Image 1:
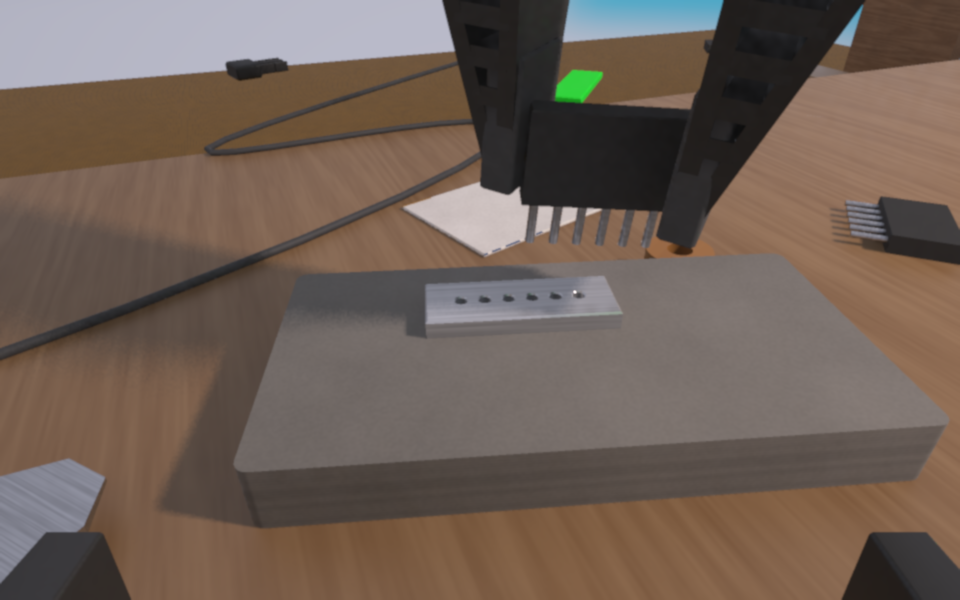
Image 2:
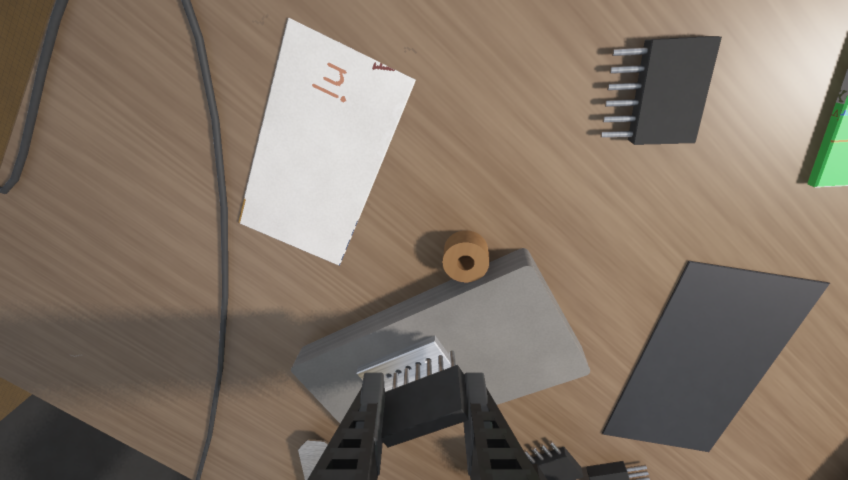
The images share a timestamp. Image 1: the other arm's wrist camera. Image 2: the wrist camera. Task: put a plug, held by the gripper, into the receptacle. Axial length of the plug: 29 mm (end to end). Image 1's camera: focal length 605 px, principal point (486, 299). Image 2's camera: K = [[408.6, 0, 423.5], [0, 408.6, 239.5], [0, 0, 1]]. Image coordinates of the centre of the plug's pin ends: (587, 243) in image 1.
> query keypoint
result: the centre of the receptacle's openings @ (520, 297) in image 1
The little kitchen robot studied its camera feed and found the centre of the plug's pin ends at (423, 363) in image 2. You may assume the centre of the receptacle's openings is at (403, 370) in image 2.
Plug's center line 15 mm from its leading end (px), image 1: (600, 179)
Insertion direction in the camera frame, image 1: [0.00, 0.84, 0.54]
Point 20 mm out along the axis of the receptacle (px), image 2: (396, 408)
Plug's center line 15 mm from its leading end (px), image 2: (423, 394)
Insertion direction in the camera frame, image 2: [0.10, -0.46, 0.88]
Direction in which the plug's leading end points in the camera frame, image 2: [0.00, -0.49, 0.87]
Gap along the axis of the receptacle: 8.9 mm
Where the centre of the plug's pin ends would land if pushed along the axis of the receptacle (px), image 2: (425, 347)
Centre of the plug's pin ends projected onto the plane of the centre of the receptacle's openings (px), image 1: (584, 278)
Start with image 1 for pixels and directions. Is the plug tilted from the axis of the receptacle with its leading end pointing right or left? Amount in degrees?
5° left
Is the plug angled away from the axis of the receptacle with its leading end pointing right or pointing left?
Left
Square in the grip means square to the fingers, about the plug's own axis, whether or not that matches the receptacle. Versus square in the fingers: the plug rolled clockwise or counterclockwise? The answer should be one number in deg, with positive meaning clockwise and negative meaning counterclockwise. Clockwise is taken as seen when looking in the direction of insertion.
-28
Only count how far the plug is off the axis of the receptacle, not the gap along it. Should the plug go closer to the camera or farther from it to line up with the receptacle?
Closer
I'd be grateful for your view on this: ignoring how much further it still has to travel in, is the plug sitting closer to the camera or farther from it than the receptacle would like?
farther
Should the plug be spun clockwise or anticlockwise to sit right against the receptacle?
anticlockwise
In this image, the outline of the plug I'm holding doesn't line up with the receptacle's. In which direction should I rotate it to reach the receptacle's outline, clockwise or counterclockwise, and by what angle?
Counterclockwise, 3°.
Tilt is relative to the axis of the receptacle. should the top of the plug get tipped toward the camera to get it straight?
no
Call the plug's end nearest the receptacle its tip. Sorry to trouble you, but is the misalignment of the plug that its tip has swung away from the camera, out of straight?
Yes
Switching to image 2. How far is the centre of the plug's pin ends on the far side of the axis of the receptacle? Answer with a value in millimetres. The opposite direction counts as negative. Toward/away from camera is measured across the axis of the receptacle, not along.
-14.7
